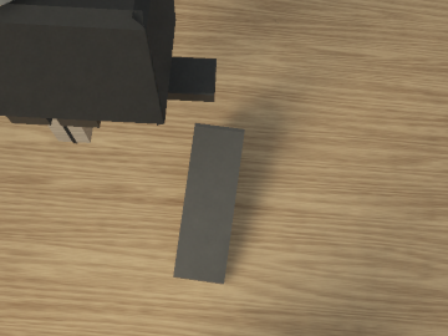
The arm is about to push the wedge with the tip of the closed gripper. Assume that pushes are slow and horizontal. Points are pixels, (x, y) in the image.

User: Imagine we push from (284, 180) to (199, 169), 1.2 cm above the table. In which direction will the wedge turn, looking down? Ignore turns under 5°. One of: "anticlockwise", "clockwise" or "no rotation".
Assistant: anticlockwise
